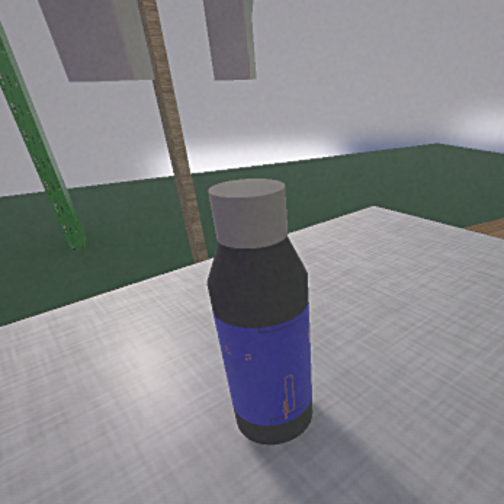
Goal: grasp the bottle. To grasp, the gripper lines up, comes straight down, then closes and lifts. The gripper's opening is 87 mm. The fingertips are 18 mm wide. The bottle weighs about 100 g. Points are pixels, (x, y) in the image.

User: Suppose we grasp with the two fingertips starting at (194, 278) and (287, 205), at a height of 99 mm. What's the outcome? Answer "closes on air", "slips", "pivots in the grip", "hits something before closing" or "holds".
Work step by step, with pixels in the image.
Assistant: Way in: clear.
The fingers overlap it by 22 mm from their tips.
Width at the pads: 32 mm
Once gripped, the pads press on it about 15° from head-on.
Weight: about 100 g
Center of mass: (265, 335), 6 mm horizontally from the middle of where it's gripped
The pads can hold that.
Answer: holds
